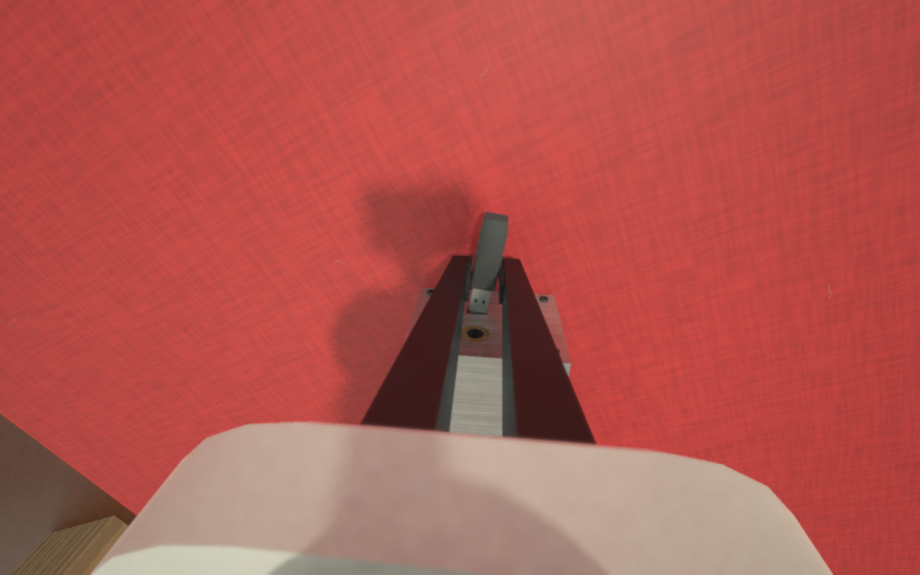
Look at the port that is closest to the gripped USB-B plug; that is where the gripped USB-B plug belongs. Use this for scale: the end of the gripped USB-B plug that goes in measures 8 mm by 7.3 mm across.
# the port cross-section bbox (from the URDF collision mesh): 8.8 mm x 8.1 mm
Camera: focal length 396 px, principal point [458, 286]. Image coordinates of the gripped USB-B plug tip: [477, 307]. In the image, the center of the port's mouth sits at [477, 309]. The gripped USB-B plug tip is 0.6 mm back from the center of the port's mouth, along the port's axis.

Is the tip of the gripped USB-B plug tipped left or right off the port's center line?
left
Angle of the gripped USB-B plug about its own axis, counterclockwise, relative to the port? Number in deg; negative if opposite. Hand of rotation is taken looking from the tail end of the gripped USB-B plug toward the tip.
0
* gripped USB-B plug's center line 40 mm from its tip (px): [495, 224]
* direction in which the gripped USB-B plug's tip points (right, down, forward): [-0.15, 0.86, 0.49]
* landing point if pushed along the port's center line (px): [477, 308]
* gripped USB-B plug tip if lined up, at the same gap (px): [477, 307]
